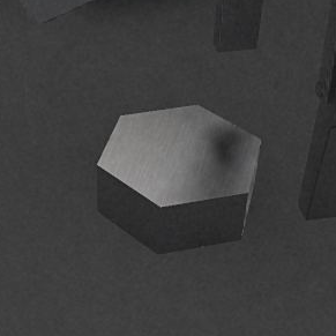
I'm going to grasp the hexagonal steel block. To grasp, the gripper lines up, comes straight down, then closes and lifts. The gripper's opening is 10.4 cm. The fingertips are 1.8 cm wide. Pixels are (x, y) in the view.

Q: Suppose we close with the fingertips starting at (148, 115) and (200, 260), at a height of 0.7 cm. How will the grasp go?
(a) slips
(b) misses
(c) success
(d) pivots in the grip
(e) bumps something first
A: c
